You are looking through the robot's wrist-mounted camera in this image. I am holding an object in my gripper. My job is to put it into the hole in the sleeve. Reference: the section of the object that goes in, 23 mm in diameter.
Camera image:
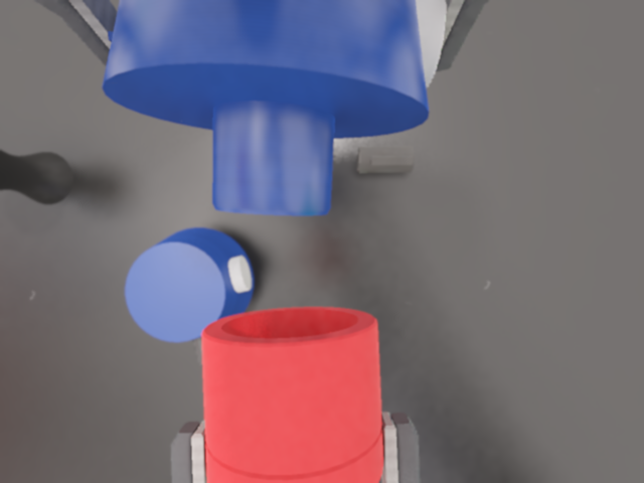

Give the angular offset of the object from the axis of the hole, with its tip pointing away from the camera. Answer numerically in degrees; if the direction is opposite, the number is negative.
+9.3
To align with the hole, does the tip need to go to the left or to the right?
Right
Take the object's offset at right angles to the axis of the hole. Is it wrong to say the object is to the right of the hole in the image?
Yes
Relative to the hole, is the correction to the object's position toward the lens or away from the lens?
Toward the lens
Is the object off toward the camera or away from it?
away
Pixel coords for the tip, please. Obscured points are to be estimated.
[272, 211]
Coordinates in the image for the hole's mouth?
[291, 321]
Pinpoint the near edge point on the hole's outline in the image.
[293, 337]
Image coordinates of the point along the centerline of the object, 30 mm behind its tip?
[277, 51]
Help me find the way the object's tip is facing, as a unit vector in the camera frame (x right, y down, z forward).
[-0.05, 0.99, 0.14]
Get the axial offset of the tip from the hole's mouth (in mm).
22 mm
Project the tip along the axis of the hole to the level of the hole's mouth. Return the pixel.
[276, 320]
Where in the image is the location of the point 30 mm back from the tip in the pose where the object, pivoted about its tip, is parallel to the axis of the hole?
[266, 62]
